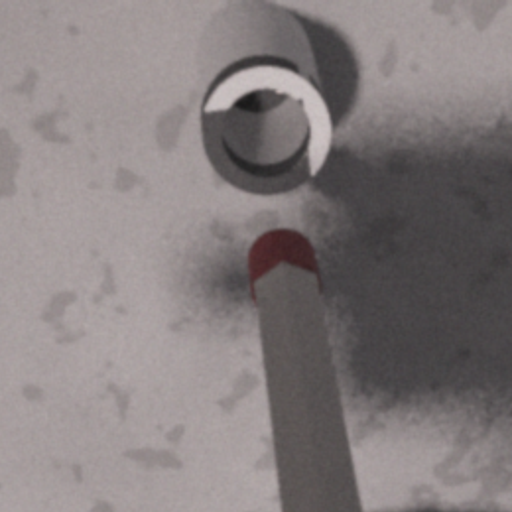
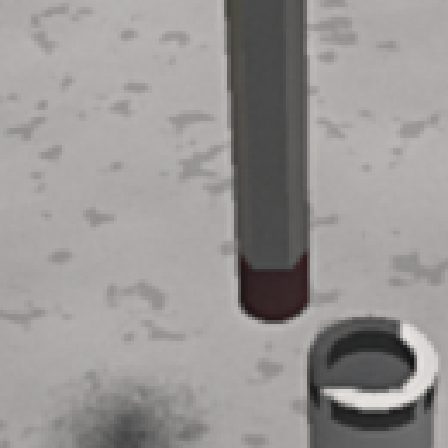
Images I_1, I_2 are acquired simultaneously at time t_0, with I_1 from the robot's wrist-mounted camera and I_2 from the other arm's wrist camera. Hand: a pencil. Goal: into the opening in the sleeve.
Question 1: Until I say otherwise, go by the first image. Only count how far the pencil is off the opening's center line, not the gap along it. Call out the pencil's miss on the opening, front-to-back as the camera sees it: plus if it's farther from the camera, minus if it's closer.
+14.0 mm
